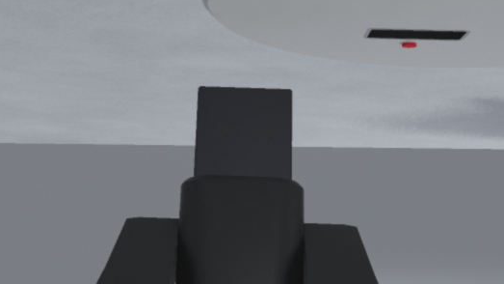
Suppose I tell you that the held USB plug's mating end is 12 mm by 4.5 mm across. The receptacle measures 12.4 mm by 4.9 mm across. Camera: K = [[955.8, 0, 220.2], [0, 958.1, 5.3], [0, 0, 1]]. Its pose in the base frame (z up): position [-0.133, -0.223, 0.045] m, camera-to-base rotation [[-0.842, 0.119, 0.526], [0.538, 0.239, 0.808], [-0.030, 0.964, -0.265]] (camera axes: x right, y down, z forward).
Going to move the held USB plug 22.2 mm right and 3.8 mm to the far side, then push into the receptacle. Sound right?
Not yet. Swing the held USB plug's back end 9° to the far side, pivoting on its leading end. Then make that move, and push it straight in.
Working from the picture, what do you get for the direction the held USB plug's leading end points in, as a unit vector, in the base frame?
[0.07, 0.13, -0.99]
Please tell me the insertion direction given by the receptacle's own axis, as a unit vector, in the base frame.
[0.00, 0.00, -1.00]
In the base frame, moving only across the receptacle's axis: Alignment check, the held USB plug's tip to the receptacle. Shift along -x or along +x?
-x
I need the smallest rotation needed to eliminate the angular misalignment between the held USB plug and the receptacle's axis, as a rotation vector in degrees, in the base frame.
[-8, 4, 0]
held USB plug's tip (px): x=245, y=92
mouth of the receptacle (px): x=416, y=34
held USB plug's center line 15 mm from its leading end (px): x=241, y=209
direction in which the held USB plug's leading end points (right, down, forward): [0.04, -0.91, 0.41]
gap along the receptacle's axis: 8.7 mm
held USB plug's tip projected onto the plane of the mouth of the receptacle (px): x=246, y=27
